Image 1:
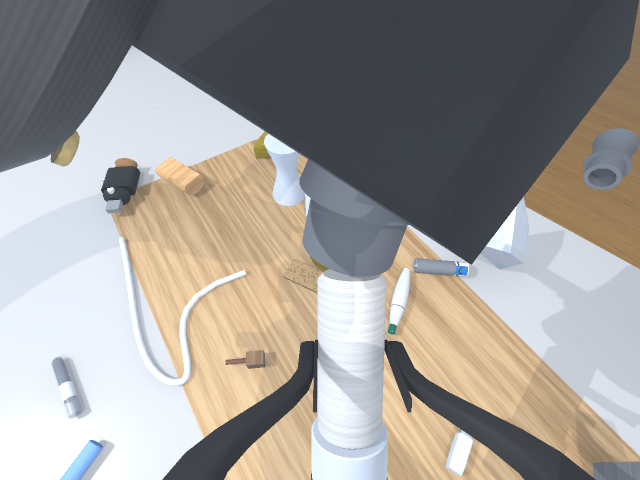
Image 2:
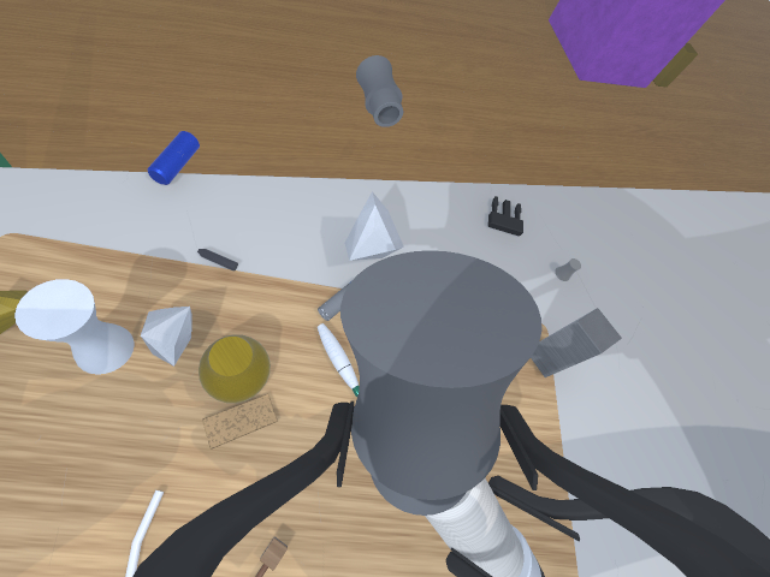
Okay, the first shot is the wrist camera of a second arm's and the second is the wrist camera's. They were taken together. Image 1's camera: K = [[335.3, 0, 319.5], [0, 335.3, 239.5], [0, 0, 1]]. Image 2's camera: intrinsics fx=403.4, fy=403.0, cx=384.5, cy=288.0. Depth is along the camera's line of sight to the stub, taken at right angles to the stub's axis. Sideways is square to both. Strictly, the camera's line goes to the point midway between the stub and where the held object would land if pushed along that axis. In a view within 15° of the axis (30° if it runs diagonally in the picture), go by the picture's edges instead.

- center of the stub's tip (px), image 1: (351, 273)
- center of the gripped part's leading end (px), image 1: (348, 247)
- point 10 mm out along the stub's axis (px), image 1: (352, 246)
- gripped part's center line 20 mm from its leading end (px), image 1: (361, 199)
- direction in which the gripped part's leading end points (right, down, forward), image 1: [-0.19, 0.84, 0.51]
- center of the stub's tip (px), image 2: (444, 479)
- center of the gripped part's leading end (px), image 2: (420, 460)
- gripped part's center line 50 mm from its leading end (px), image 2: (432, 363)
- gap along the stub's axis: 8.4 mm
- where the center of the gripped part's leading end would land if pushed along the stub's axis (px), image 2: (429, 473)
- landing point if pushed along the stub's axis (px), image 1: (347, 269)
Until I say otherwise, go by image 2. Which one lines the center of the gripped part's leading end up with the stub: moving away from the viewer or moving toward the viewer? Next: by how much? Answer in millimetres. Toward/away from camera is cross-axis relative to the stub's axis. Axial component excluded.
toward, 5.0 mm
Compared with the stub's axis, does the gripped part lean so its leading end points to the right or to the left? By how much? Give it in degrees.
left, 19°
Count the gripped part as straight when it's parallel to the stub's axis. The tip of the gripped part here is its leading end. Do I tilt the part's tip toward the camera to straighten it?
Yes.
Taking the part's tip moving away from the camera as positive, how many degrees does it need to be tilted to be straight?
-17°
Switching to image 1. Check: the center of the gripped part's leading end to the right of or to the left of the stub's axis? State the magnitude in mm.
left, 1.5 mm
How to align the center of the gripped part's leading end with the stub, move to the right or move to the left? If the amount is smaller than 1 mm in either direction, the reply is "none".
right
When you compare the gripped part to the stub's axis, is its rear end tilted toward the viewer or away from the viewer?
toward
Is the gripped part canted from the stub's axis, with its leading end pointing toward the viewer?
no
